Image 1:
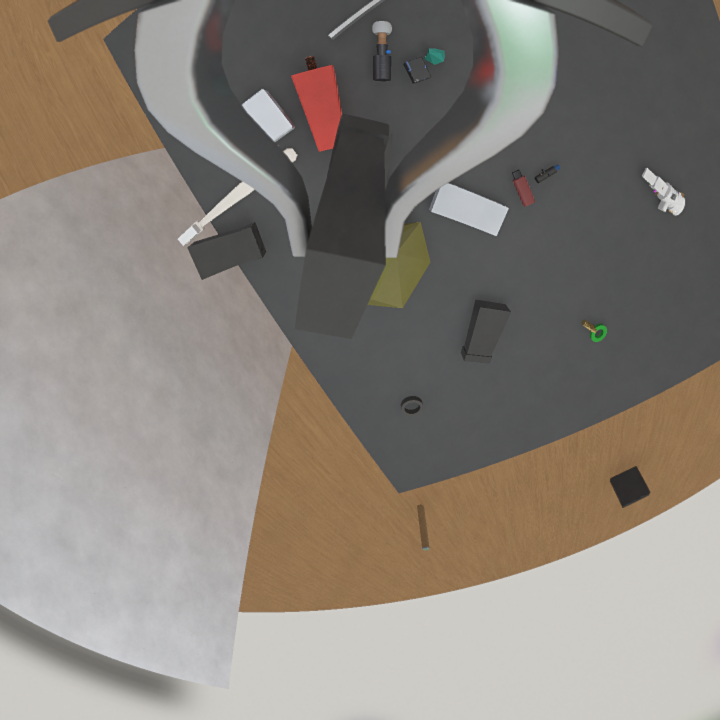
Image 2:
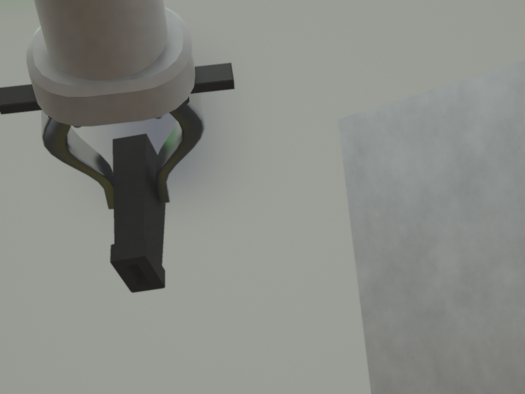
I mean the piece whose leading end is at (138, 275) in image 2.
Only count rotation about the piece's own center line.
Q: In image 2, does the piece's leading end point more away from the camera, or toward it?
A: Toward

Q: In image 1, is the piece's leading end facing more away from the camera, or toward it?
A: Away

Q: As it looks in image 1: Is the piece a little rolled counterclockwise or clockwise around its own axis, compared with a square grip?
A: Clockwise
